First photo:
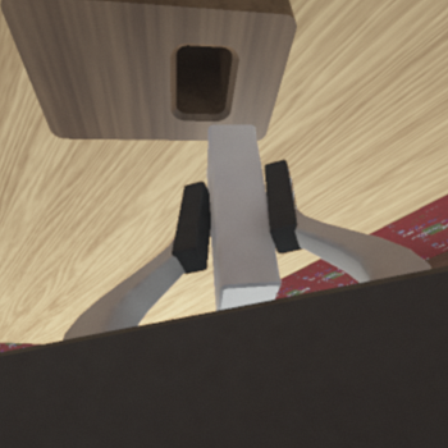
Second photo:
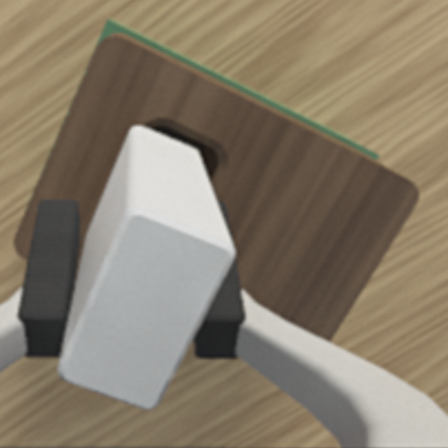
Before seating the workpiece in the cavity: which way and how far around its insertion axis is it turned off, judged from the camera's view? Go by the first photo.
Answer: counterclockwise 2°
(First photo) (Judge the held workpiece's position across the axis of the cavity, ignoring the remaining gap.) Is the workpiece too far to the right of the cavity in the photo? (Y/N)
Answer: Y
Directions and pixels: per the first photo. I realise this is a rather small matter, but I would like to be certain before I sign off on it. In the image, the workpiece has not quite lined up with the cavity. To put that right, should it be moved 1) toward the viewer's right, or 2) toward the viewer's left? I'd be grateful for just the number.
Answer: 2
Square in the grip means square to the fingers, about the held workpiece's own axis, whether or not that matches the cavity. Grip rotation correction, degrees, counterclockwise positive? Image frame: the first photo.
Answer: +22°
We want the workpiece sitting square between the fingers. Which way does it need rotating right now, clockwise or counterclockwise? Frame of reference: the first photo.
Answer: It needs rotating counterclockwise, by 22°.
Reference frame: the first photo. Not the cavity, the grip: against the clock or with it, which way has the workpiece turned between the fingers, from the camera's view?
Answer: with
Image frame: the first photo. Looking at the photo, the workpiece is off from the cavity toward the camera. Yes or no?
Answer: No
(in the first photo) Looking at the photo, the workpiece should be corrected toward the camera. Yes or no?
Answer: Yes
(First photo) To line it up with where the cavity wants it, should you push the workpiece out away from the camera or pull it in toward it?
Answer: Pull in
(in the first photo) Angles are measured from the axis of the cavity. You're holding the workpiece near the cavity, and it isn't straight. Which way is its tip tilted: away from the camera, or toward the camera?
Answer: away
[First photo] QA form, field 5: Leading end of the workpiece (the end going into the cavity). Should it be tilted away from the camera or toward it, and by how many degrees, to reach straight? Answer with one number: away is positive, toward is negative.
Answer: -2°
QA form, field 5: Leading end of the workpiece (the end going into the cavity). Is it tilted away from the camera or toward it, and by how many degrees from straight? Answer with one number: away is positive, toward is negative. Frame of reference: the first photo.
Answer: 2°
